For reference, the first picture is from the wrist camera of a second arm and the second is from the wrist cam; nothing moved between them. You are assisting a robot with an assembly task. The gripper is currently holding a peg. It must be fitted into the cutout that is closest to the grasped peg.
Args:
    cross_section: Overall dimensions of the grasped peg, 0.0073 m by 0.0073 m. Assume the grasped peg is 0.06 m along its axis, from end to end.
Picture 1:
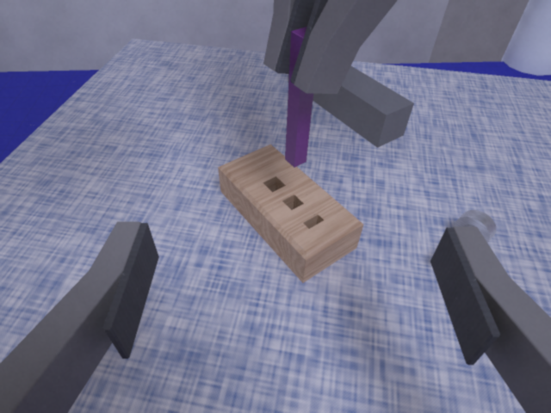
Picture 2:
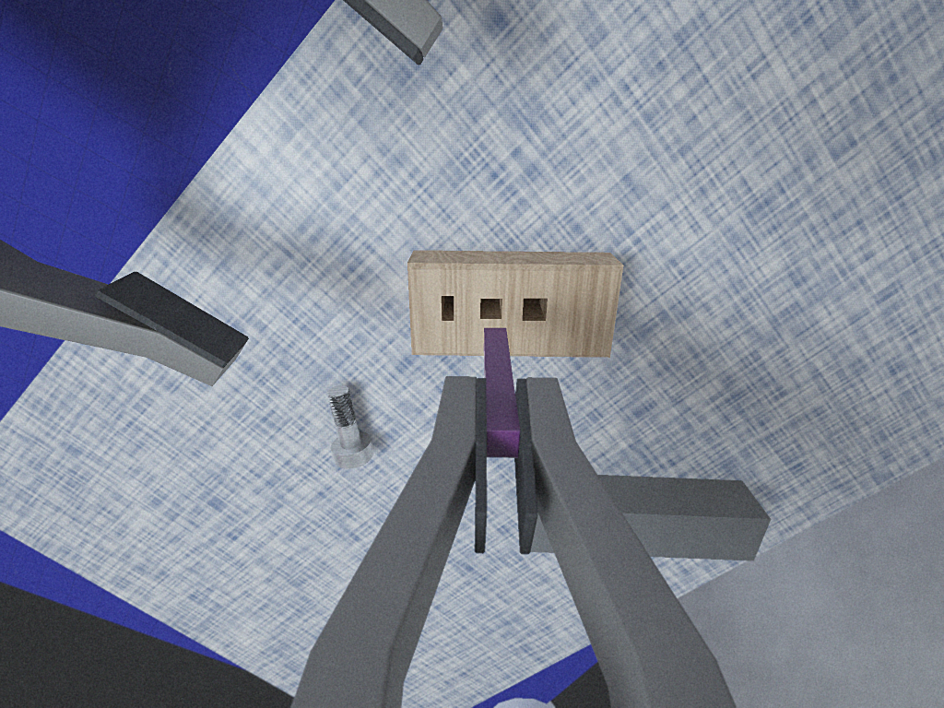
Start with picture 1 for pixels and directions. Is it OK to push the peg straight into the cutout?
Yes. It's lined up and straight, so guide it straight in.
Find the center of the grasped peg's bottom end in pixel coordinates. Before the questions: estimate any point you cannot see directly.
[295, 160]
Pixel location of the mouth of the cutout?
[293, 202]
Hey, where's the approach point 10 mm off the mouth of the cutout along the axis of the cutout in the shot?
[294, 188]
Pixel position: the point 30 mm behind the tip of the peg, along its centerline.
[299, 105]
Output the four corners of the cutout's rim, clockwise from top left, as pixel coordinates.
[281, 200], [294, 194], [304, 203], [291, 210]
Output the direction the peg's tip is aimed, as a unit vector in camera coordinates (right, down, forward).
[-0.02, 0.68, 0.73]
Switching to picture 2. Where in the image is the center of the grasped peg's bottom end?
[494, 337]
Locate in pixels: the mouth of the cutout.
[491, 309]
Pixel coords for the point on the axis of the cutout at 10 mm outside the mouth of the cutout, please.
[492, 318]
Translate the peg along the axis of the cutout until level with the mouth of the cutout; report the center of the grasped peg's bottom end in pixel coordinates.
[492, 309]
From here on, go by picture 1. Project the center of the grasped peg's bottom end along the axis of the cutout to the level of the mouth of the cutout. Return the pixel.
[292, 201]
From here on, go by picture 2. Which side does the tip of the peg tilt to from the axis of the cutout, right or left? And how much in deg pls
0 degrees
